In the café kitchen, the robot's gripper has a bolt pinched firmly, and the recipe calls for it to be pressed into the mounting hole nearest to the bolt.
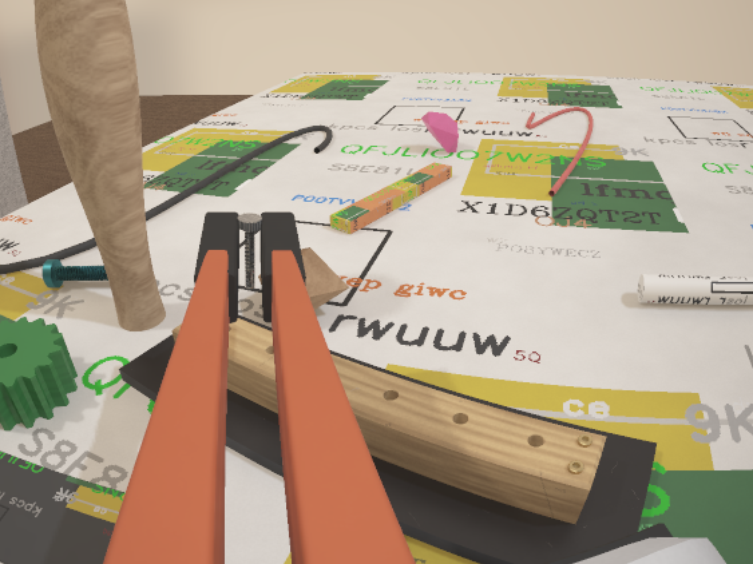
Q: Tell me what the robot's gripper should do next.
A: Swing the bolt's back end 7.2° to the left, pivoting on its leading end. Shift the bolt 3.9 mm to the right. Then slide it straight in.
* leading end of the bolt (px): [249, 286]
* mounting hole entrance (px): [272, 349]
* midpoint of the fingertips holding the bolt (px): [249, 233]
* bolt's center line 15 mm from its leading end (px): [249, 243]
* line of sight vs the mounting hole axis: 52.1°
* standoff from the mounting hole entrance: 25.2 mm
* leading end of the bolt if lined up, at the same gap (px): [262, 285]
